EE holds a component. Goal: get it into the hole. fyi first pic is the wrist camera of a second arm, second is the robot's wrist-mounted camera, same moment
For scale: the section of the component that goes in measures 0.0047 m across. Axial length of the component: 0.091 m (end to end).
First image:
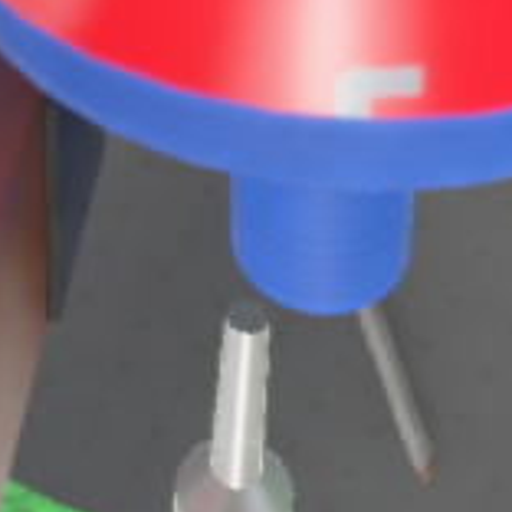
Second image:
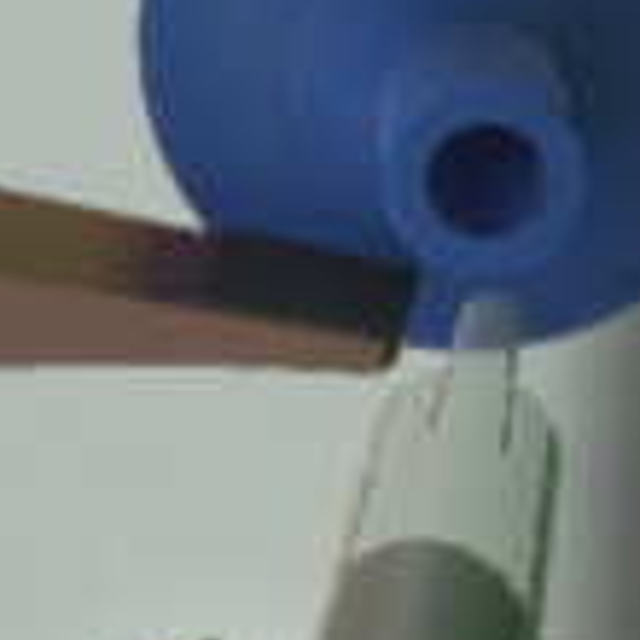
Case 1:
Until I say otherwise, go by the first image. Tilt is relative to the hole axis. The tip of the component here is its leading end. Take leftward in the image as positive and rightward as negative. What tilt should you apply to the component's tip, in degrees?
3°
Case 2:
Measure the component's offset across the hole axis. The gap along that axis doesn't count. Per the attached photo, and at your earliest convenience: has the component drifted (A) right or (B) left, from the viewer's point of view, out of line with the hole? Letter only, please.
B
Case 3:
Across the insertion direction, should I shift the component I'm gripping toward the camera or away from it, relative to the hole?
I should shift it toward the camera.
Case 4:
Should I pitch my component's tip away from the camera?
No.
